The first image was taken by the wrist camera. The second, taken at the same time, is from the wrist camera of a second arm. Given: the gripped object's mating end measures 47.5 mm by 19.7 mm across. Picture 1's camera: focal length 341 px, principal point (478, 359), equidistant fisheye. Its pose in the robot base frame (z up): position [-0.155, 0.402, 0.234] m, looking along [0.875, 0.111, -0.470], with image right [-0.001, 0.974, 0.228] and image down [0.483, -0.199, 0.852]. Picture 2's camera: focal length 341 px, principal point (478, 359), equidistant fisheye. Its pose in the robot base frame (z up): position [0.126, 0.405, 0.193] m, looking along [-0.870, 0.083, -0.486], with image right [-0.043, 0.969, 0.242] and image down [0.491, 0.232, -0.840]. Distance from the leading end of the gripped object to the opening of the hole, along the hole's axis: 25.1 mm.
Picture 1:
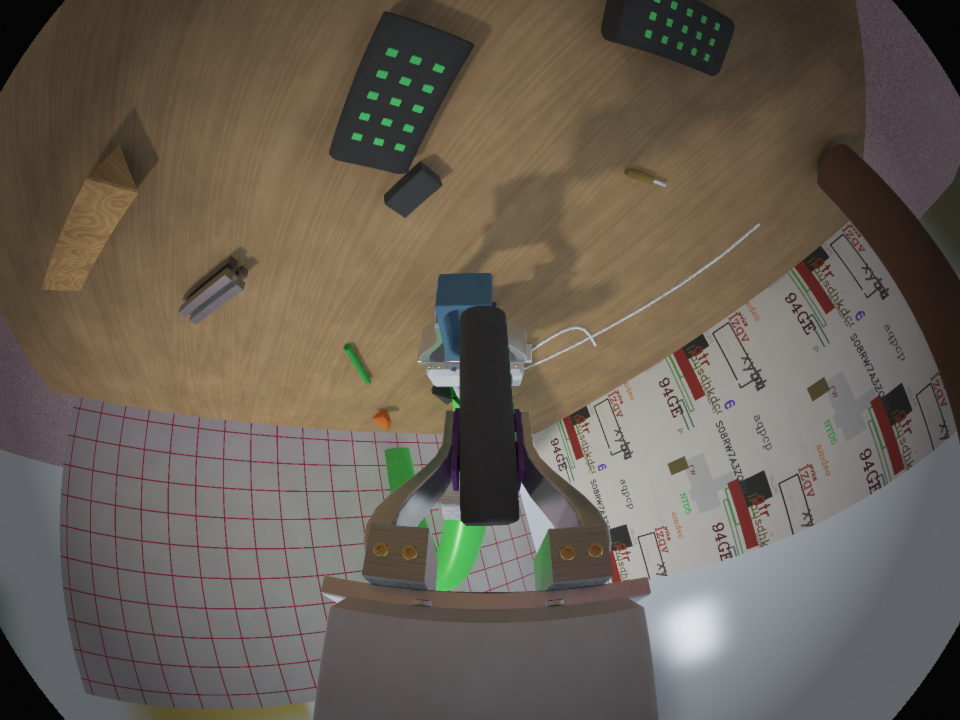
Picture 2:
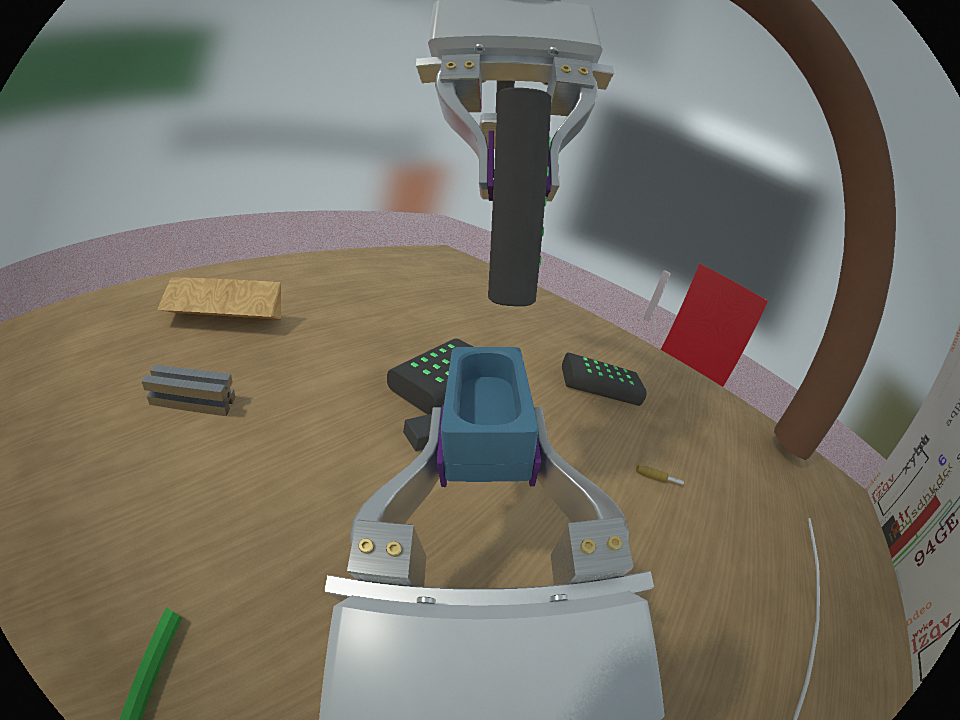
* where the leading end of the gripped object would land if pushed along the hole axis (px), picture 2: (508, 339)
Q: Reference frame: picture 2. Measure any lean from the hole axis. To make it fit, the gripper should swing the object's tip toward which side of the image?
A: Right
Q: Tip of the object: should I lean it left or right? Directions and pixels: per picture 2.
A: Right.
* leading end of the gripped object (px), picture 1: (482, 336)
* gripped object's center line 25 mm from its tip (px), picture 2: (514, 234)
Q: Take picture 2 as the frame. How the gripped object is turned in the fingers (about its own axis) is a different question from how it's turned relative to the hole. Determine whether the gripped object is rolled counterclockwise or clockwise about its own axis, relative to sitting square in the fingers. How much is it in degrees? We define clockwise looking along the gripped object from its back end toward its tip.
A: 0°
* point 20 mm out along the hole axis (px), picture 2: (488, 333)
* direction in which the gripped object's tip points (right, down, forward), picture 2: [-0.04, 0.87, 0.48]
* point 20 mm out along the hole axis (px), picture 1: (465, 365)
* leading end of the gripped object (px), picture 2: (510, 289)
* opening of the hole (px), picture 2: (487, 381)
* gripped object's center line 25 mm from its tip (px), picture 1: (484, 384)
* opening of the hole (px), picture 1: (466, 336)
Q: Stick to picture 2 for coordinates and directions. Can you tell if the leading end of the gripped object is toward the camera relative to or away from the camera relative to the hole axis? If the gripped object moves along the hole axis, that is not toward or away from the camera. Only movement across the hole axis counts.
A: away
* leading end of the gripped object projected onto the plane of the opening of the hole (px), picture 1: (482, 295)
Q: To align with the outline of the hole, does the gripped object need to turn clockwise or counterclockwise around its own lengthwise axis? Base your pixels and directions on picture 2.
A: counterclockwise
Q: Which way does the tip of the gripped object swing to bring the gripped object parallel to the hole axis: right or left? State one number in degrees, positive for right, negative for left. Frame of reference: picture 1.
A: +2
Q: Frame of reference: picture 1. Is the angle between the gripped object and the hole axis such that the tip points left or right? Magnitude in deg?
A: left, 2°
